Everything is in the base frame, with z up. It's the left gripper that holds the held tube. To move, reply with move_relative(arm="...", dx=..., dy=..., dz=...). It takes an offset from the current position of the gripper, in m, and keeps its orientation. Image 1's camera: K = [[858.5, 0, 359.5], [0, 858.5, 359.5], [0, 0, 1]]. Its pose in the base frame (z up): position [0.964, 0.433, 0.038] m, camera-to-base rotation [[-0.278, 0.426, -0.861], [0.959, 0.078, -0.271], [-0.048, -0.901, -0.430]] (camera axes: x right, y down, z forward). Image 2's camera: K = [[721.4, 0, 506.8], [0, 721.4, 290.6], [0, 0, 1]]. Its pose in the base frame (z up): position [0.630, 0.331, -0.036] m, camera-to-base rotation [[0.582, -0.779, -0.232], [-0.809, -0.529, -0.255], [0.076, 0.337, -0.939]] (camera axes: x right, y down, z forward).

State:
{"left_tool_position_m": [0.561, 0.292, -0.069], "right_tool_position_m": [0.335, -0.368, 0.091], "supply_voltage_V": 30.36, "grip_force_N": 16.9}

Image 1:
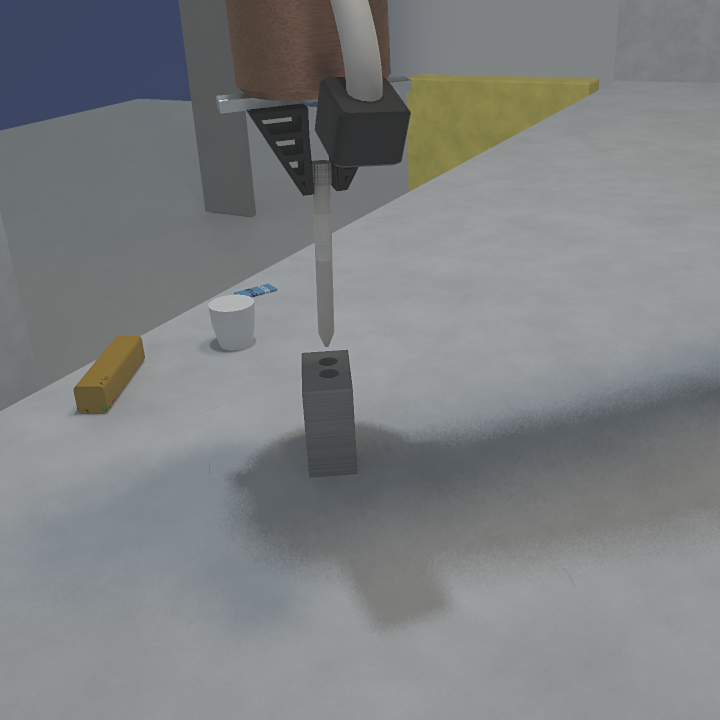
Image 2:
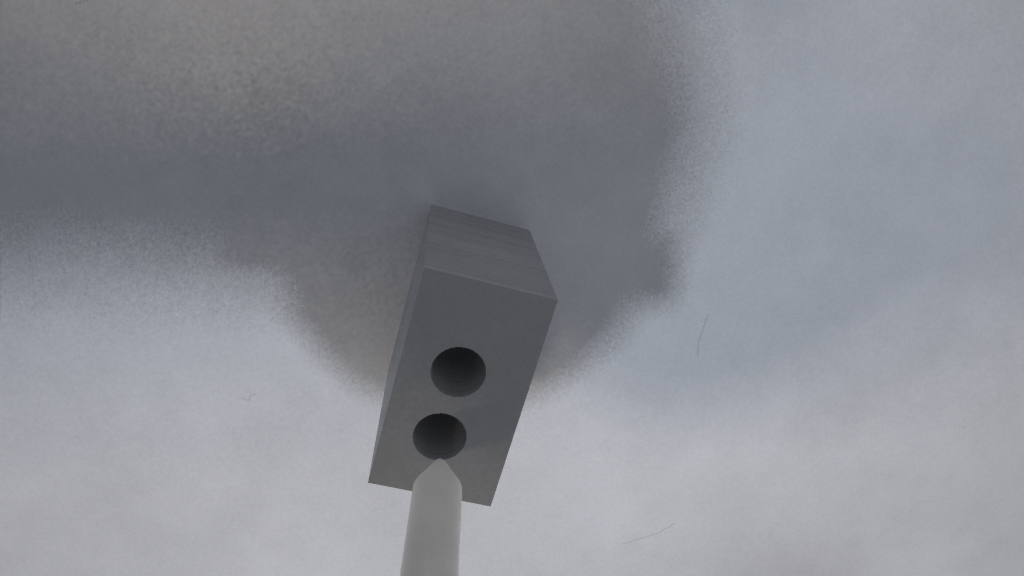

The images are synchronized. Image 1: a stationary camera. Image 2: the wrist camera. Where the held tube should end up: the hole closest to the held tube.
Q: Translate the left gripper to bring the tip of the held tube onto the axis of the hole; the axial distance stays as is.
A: move_relative(arm="left", dx=0.000, dy=0.000, dz=0.000)
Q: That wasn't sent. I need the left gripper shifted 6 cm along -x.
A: move_relative(arm="left", dx=-0.060, dy=0.000, dz=0.000)
